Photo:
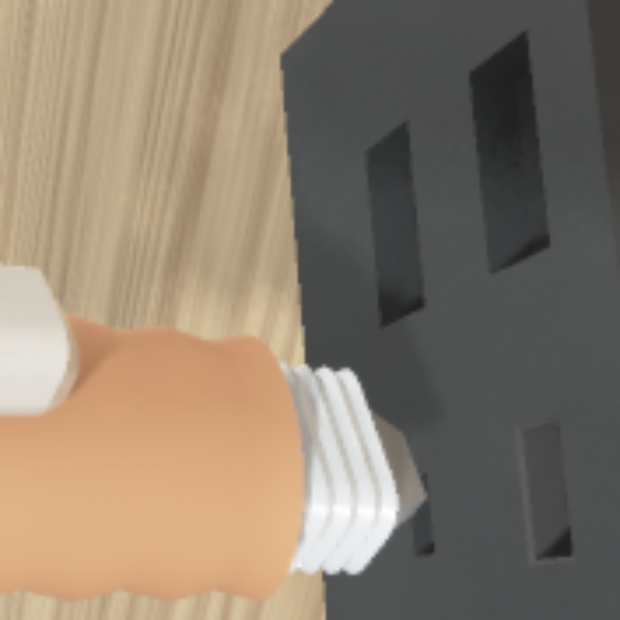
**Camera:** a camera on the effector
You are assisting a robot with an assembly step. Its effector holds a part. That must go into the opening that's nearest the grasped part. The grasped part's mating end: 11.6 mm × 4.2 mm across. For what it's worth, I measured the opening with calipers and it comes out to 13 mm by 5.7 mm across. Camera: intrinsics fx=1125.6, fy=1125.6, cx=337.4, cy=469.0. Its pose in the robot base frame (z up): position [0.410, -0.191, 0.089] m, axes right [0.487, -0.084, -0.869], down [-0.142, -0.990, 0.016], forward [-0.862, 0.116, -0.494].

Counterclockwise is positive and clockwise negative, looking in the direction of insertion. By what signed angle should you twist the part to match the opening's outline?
-29°
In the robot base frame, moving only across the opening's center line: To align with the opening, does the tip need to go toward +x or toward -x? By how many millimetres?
-x, 0.6 mm
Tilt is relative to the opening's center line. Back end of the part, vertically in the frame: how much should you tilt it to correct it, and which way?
4°, down
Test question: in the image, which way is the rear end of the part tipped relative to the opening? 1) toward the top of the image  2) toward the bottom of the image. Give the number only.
1
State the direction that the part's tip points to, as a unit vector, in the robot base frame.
[0.01, -0.07, -1.00]
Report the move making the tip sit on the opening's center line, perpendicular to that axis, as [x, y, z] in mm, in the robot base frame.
[-0.6, -2.0, 0.0]
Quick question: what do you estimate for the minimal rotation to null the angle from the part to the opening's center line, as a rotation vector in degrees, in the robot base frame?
[4, 0, 0]
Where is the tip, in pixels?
[408, 473]
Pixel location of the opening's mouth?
[543, 491]
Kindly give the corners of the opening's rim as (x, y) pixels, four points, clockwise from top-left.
[518, 430], [555, 420], [569, 556], [531, 560]
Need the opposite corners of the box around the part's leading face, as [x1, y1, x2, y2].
[390, 433, 426, 514]
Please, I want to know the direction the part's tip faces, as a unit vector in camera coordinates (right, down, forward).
[0.88, 0.05, 0.48]
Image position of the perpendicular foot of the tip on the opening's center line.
[406, 495]
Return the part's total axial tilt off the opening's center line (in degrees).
4 degrees
